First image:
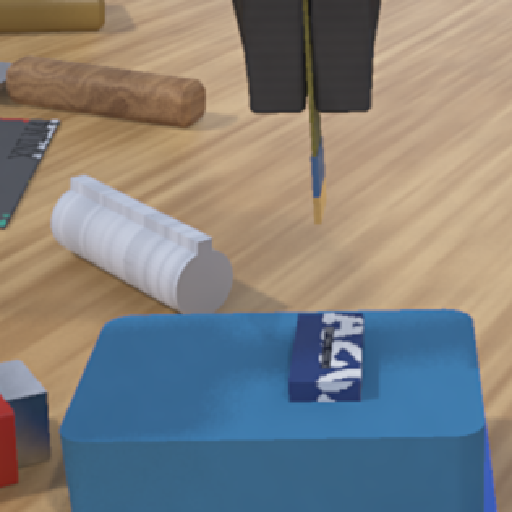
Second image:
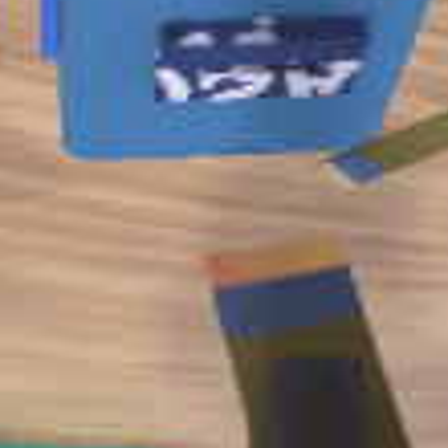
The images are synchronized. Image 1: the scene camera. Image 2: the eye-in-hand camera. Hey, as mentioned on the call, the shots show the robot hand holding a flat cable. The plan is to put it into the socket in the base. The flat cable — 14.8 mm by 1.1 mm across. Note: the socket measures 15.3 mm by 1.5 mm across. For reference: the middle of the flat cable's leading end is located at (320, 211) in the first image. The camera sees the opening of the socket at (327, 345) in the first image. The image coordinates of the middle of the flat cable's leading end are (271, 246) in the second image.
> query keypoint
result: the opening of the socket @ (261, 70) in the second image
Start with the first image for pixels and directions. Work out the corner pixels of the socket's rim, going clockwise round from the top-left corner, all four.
(324, 325), (333, 325), (330, 367), (320, 367)

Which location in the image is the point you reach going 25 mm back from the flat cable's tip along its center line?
(311, 43)

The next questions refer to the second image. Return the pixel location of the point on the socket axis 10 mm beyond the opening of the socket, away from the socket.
(275, 138)

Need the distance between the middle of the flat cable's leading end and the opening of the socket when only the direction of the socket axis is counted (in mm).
23.9 mm

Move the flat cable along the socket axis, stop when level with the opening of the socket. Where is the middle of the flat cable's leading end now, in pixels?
(240, 71)

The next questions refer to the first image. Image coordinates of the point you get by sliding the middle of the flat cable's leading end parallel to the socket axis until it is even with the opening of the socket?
(327, 353)

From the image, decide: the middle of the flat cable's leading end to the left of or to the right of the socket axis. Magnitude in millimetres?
left, 0.1 mm

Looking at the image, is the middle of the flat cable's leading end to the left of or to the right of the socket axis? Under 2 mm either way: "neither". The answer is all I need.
neither

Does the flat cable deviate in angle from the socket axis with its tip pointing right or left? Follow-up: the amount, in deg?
right, 1 degree

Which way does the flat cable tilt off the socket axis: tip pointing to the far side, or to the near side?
near side

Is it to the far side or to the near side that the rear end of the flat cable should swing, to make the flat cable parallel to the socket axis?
near side

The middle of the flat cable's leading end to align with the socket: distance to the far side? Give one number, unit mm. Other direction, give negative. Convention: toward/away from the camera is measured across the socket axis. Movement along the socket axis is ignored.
2.6

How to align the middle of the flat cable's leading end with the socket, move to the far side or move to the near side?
far side

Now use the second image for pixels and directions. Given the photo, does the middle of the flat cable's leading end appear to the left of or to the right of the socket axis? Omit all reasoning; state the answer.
left

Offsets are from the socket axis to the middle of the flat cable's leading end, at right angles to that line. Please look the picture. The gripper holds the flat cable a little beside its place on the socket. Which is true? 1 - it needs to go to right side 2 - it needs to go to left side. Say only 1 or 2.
1
